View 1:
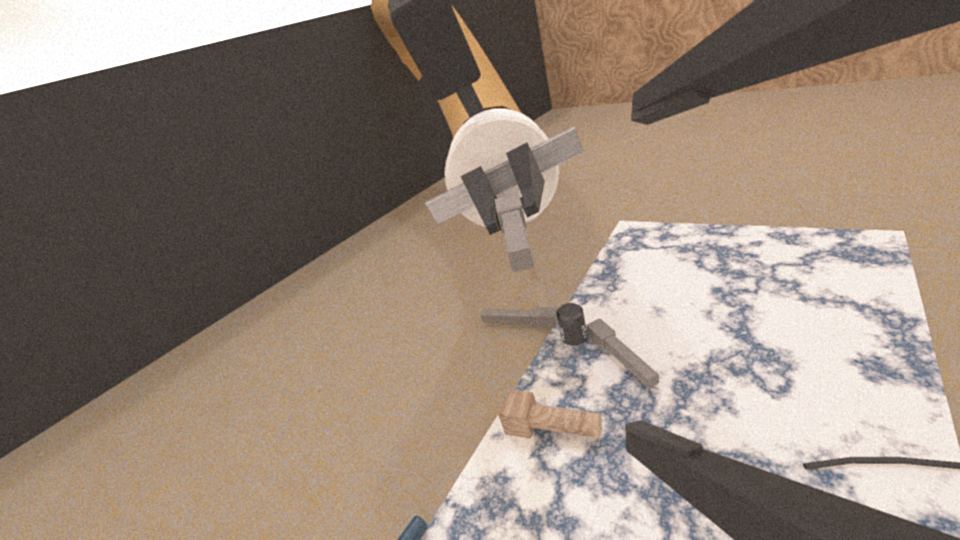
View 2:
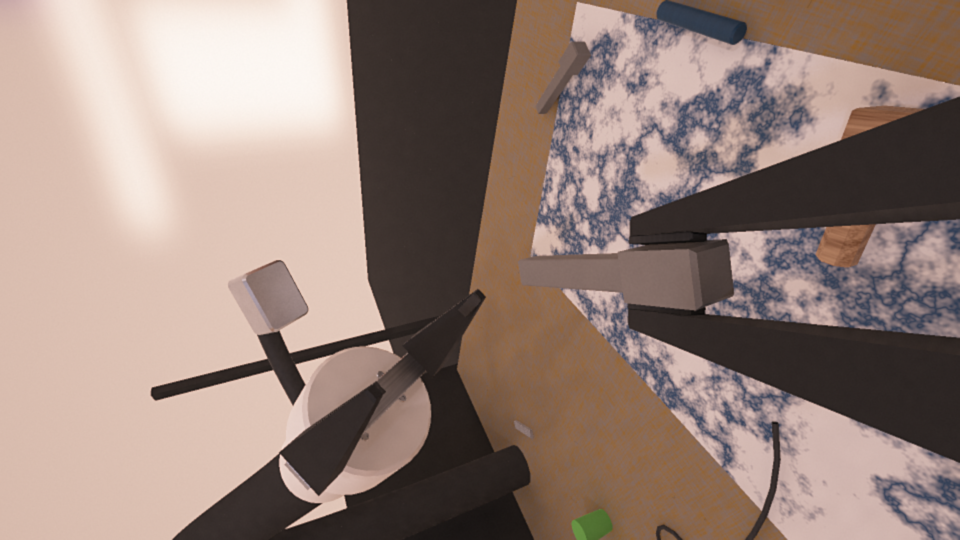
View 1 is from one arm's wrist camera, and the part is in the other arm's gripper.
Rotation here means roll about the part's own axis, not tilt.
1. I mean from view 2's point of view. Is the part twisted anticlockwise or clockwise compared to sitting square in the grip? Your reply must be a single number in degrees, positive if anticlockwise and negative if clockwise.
12
